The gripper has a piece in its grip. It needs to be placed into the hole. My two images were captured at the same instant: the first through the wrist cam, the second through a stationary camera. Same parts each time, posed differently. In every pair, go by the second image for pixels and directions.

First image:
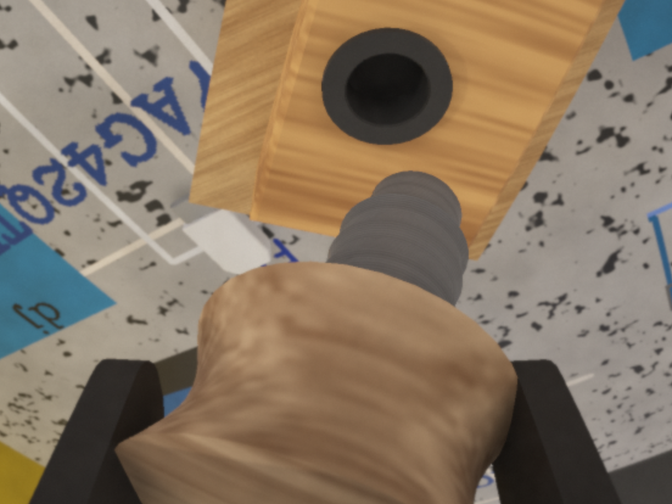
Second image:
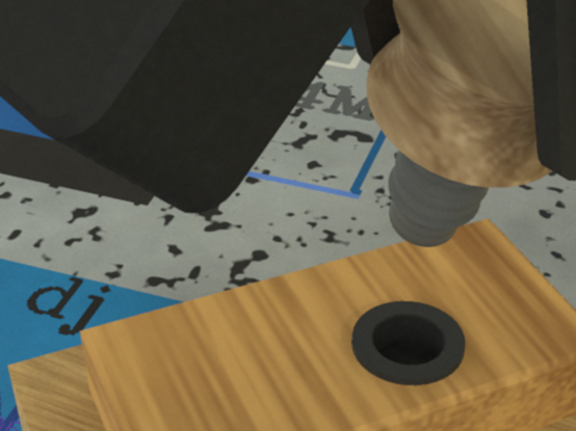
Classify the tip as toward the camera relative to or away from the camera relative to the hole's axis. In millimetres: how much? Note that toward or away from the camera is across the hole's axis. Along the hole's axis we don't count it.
3.6 mm away
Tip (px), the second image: (422, 219)
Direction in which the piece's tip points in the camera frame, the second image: [-0.19, 0.56, 0.81]

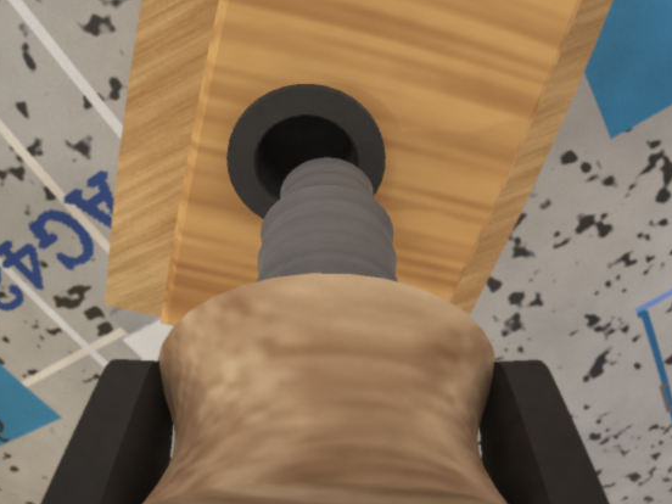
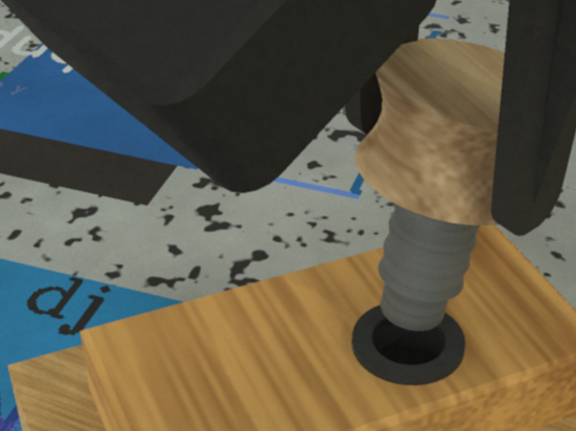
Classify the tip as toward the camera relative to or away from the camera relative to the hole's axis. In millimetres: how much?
4.7 mm away
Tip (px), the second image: (411, 311)
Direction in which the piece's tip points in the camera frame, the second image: [-0.18, 0.81, 0.56]

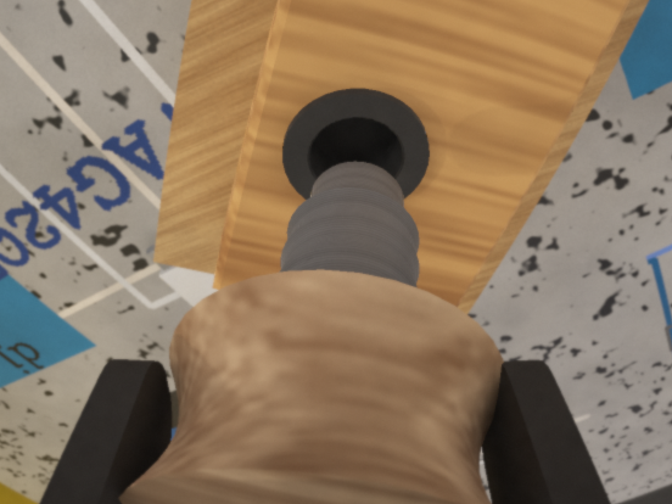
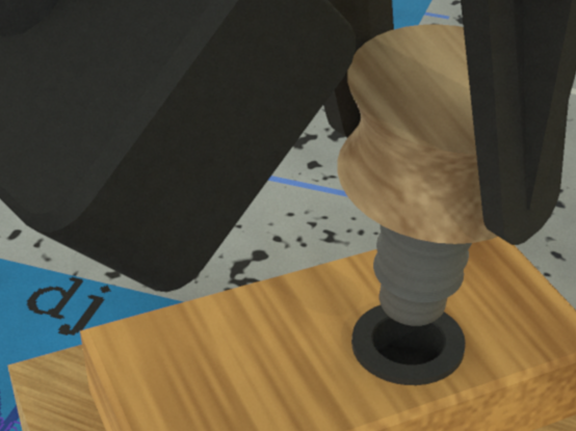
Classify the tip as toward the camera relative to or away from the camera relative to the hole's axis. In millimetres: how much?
0.6 mm toward
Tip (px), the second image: (412, 301)
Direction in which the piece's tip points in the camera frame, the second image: [-0.10, 0.71, 0.70]
